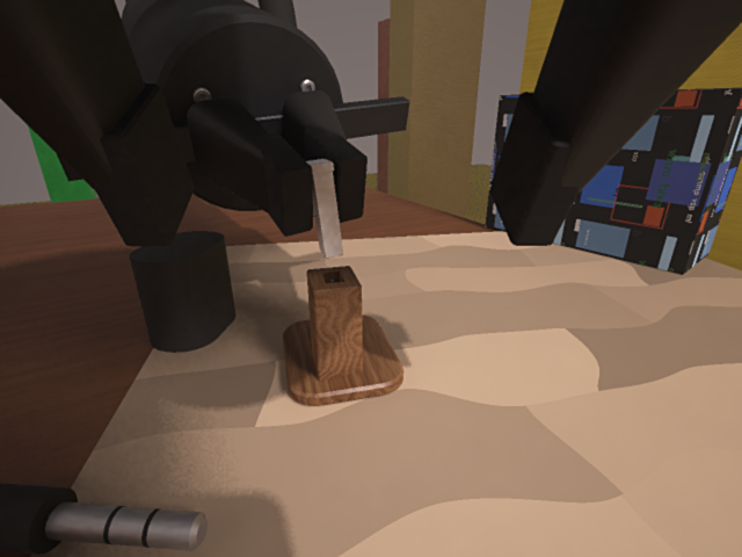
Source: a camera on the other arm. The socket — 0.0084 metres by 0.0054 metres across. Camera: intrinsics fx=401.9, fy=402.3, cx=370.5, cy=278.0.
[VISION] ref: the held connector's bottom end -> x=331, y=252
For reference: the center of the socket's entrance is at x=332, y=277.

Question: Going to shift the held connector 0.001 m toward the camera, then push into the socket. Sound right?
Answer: Not yet. That move goes the wrong way. Tilt the held connector's top 5.6° right, pivoting on its leading end. Twist it 4.6° clockwise, as seen from its top. Move the held connector 0.001 m away from the camera. Then slide it straight in.

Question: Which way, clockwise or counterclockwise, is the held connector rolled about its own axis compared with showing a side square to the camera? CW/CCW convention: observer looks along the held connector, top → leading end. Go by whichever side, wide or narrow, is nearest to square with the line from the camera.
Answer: Counterclockwise

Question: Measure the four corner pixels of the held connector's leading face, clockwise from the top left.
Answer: x=319, y=250, x=336, y=246, x=343, y=255, x=326, y=258

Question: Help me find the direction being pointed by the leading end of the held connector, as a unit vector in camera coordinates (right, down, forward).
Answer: [0.10, 0.91, 0.40]

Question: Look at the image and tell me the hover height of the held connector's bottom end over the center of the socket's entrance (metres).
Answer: 0.008

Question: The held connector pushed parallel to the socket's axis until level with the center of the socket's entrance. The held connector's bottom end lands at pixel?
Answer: x=332, y=279
